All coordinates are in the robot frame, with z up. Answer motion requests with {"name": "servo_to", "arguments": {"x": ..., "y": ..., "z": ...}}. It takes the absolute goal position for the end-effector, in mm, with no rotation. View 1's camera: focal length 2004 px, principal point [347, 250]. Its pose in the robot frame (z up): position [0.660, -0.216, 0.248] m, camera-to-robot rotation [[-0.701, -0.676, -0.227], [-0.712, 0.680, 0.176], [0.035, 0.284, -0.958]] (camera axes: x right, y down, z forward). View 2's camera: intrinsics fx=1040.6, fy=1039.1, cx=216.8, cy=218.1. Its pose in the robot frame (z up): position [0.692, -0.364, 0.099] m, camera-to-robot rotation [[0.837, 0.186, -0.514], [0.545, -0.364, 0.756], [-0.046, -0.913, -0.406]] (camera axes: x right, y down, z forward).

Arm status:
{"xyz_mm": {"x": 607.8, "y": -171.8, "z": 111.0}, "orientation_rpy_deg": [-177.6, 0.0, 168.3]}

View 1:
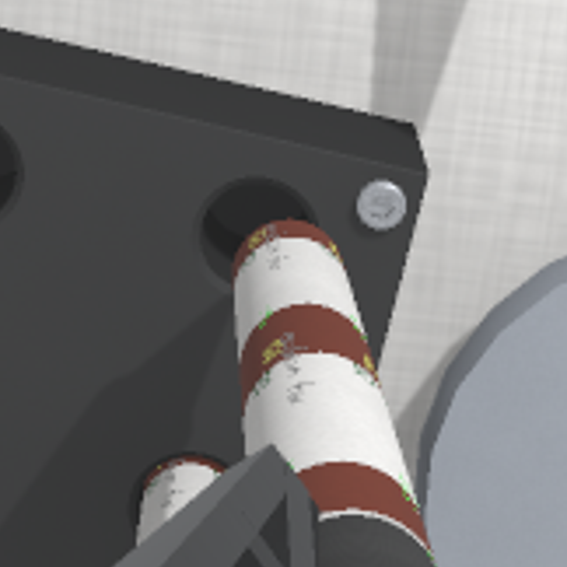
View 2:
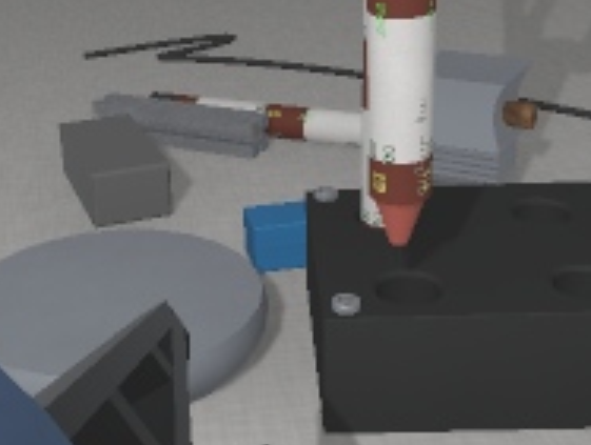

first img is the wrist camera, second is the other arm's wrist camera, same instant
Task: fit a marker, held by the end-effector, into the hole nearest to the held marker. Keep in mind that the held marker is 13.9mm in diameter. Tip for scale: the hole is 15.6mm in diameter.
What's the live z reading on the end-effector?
111.0
